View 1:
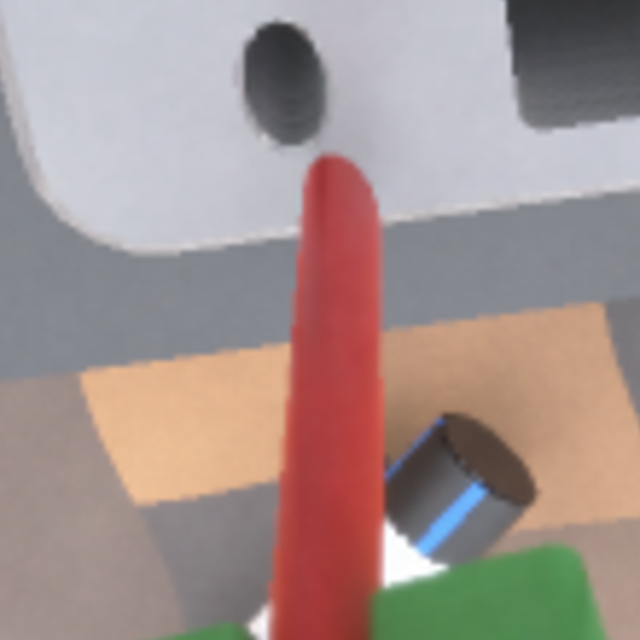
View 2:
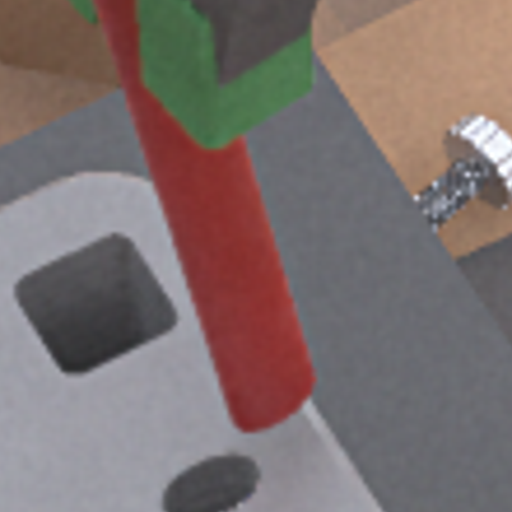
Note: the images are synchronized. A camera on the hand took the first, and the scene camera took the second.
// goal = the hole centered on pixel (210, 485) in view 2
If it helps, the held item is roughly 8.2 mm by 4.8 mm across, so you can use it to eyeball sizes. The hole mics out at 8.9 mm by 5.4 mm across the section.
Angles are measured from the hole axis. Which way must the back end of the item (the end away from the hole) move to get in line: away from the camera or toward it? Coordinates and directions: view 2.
Away from the camera
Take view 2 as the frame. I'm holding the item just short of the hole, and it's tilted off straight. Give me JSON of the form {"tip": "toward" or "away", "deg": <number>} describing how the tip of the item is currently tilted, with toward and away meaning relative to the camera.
{"tip": "away", "deg": 2}
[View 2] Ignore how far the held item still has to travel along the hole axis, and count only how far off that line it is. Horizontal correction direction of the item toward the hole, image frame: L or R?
L
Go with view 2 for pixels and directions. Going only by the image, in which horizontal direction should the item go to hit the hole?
Leftward
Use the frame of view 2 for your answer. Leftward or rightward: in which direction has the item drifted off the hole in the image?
Rightward
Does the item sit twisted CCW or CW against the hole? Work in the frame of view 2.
It sits twisted 8° CCW.
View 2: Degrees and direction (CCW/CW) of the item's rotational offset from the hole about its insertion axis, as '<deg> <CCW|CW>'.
8 CCW
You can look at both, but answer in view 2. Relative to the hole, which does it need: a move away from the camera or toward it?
toward
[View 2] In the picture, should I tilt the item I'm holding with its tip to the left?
Yes
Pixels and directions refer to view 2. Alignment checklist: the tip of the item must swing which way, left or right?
left
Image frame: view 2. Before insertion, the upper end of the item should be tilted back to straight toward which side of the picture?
Right
